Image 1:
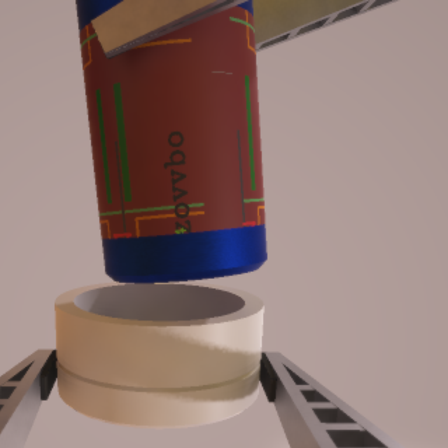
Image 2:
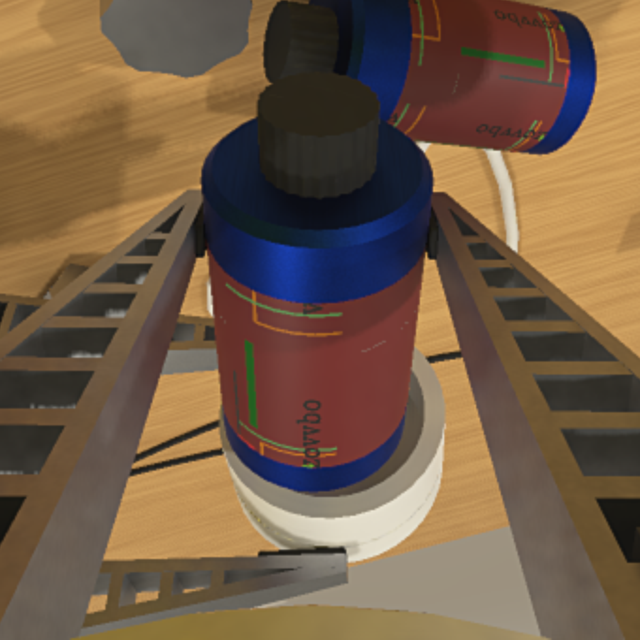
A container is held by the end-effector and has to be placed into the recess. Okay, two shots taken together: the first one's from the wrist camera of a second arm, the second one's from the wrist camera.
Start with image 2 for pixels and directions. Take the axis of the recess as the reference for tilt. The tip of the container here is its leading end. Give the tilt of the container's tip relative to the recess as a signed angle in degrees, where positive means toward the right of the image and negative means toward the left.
-5.6°
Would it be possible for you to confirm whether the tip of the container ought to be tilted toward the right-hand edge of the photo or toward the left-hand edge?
It ought to be tilted toward the right-hand edge.
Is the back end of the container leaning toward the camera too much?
No
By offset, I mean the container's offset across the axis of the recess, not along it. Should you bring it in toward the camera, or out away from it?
Out away from it
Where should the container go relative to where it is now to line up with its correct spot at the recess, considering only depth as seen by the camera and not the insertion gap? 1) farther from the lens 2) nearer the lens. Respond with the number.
1
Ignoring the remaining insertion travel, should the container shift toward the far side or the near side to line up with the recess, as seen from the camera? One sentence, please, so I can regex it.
It should shift toward the far side.
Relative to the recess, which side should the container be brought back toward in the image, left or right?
Right
